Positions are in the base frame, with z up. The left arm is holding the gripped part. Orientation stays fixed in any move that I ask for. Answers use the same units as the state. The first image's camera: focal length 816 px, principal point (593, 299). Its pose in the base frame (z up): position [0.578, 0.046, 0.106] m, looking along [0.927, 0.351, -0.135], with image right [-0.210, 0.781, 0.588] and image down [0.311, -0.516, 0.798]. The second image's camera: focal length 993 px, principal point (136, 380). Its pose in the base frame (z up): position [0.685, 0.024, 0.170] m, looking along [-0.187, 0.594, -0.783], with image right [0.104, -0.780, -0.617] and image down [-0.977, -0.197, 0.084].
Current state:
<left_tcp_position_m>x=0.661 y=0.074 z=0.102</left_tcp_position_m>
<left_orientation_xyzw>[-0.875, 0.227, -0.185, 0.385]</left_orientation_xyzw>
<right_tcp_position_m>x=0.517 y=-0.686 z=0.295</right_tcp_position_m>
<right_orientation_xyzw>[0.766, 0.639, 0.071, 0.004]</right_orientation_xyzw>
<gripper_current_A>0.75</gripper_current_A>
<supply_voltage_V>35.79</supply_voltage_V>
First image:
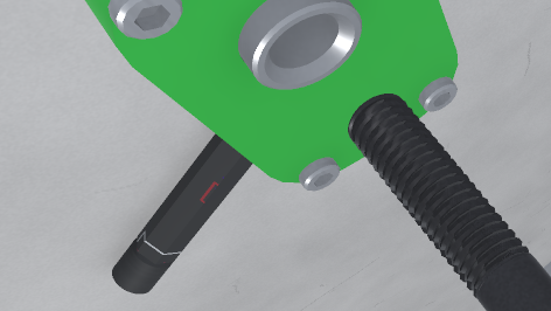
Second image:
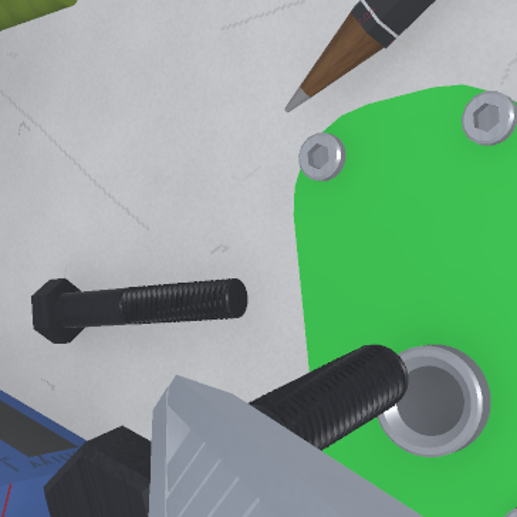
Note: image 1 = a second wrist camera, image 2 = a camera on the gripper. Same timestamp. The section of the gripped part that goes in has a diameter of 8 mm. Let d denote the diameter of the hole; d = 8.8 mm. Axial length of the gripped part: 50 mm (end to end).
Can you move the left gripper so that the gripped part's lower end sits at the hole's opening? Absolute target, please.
x=0.657 y=0.071 z=0.093
